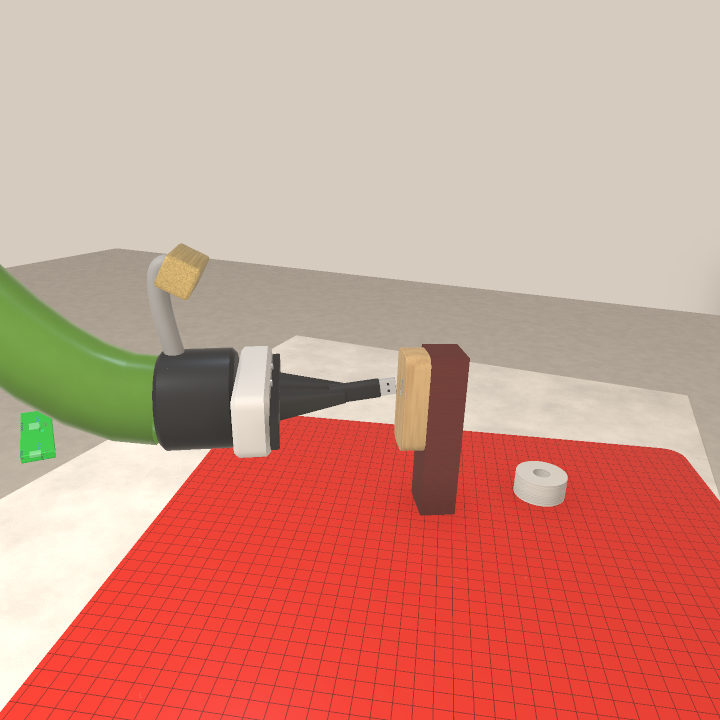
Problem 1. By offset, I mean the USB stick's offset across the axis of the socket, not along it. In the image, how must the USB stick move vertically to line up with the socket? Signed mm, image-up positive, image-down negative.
-1.8 mm
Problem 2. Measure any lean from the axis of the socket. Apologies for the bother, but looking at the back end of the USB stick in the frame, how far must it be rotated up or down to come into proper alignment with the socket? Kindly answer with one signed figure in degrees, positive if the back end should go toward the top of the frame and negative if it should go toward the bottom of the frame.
+8°
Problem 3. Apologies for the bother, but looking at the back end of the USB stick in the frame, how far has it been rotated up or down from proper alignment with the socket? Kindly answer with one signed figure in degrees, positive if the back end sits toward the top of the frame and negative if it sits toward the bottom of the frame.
-8°
